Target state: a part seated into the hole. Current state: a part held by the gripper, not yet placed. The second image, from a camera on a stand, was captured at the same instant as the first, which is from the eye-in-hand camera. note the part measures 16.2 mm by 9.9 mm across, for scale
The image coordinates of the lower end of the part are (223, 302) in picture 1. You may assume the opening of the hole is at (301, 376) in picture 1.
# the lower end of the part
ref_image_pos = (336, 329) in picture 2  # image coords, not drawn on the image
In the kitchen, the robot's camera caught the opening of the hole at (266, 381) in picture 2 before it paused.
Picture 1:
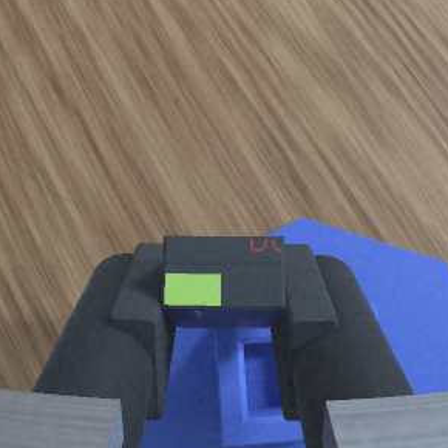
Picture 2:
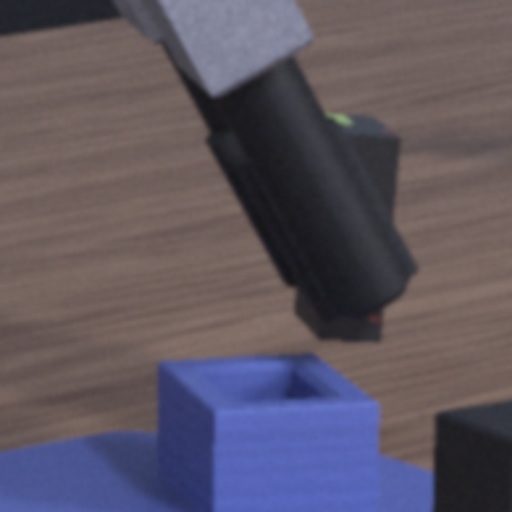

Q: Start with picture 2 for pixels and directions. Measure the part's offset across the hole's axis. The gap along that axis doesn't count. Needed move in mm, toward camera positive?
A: 17.6 mm
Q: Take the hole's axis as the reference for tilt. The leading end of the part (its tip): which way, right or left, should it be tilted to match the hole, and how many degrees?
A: Right, 4°
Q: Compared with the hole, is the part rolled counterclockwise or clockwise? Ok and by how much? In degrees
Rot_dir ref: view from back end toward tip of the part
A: Clockwise, 4°
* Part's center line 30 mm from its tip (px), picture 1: (223, 275)
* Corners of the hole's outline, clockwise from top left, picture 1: (243, 344), (352, 334), (358, 407), (248, 418)
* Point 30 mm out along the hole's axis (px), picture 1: (327, 392)
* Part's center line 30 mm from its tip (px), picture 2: (354, 143)
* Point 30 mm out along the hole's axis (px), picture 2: (268, 190)
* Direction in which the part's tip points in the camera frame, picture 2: [-0.05, 0.97, 0.22]
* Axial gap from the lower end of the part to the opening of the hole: 4.0 mm
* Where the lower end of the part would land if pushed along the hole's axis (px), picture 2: (336, 354)
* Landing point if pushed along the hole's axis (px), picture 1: (223, 303)
